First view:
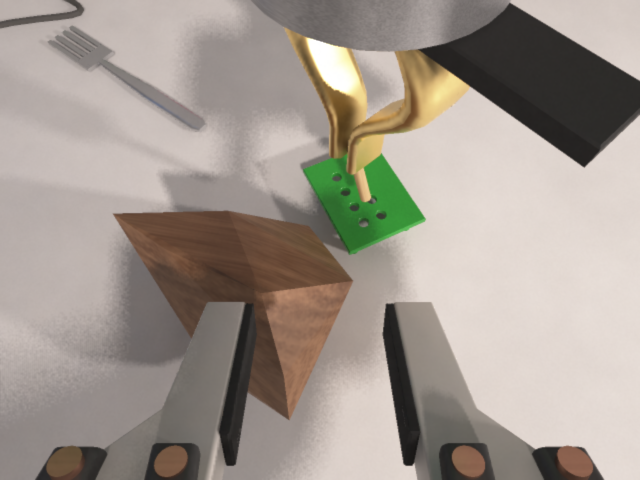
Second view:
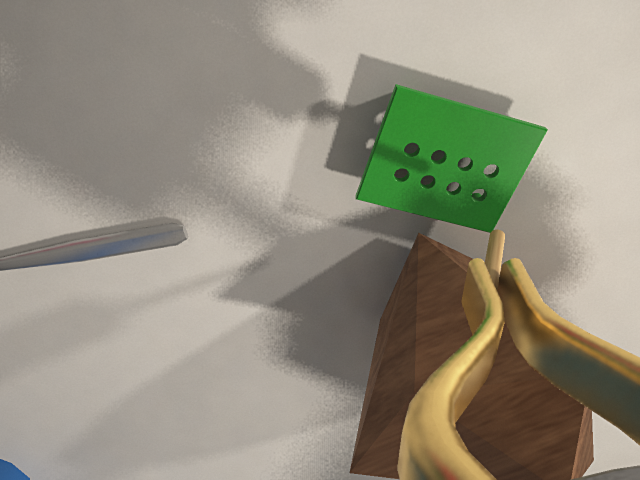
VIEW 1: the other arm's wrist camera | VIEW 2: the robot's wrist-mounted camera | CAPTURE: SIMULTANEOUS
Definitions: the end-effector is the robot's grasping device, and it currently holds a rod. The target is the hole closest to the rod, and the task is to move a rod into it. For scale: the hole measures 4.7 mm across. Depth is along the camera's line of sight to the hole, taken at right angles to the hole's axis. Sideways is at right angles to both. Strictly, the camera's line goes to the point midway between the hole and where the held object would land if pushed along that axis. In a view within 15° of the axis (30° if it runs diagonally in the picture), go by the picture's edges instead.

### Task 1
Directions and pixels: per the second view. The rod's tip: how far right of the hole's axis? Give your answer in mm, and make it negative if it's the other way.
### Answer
-0.6
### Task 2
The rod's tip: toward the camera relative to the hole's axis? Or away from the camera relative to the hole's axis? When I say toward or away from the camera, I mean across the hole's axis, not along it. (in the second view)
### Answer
Away
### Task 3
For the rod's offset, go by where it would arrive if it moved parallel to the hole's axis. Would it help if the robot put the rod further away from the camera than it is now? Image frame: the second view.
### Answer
No
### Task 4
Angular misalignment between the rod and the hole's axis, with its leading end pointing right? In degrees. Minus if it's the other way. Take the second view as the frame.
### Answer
18
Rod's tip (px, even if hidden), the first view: (365, 198)
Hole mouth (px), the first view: (363, 222)
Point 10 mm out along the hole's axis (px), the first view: (365, 211)
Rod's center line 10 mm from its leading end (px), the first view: (361, 180)
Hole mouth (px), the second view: (479, 195)
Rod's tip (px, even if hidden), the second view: (497, 234)
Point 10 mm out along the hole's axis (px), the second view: (487, 210)
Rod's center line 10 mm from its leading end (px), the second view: (494, 254)
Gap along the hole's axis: 21.5 mm
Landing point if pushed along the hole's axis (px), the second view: (478, 199)
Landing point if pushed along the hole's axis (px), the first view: (361, 224)
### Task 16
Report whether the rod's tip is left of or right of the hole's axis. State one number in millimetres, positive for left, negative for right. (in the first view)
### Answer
0.7
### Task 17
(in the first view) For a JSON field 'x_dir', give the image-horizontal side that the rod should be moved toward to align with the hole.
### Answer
right
